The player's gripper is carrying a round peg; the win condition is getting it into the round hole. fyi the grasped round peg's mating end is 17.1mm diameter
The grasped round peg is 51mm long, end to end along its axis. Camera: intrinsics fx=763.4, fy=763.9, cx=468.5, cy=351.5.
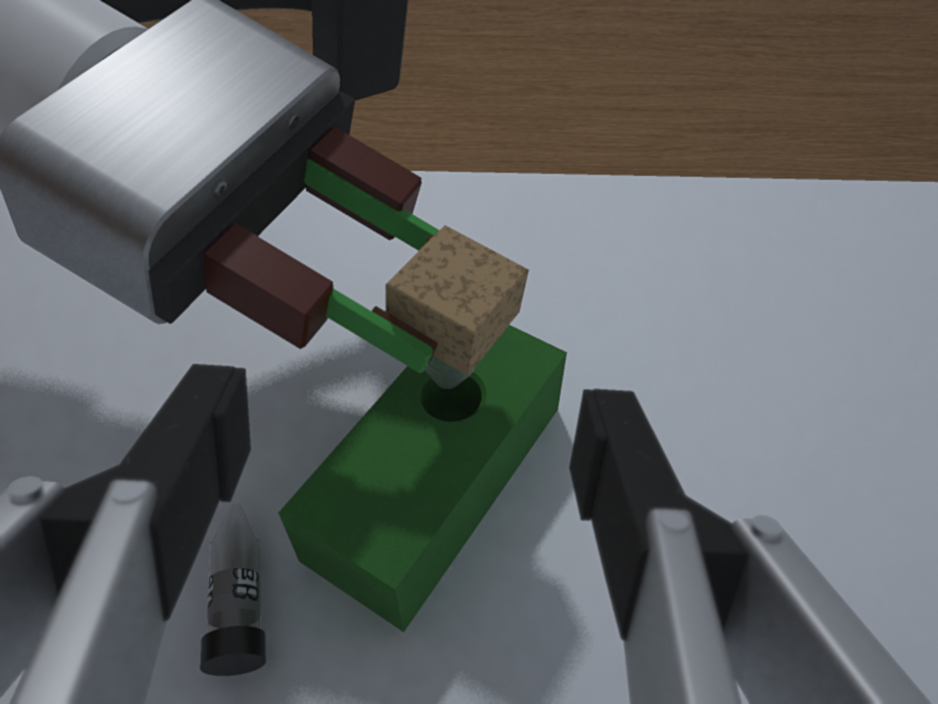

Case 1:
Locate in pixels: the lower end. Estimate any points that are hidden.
x=446, y=378
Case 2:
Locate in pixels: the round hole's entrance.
x=451, y=393
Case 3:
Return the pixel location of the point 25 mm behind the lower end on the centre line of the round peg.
x=452, y=332
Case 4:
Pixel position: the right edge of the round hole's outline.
x=481, y=392
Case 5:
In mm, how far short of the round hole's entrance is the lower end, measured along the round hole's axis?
5.2 mm
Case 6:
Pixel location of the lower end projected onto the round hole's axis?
x=450, y=384
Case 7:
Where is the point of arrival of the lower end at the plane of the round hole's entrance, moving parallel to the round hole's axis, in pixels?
x=447, y=387
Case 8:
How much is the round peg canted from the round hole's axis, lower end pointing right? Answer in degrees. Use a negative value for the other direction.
-5
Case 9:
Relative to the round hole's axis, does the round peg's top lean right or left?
right
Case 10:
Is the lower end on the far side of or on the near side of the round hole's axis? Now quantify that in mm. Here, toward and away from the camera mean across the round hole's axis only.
far side, 2.5 mm
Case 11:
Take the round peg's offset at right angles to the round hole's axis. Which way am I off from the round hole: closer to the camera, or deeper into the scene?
Deeper into the scene.
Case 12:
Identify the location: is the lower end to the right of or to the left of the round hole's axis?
left
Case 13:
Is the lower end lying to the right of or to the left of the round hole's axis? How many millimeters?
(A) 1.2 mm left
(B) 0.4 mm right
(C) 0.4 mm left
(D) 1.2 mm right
A
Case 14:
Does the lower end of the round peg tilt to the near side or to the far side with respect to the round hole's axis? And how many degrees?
far side, 3°
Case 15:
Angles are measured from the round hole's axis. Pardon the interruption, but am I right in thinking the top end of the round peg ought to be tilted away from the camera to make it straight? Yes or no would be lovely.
Yes
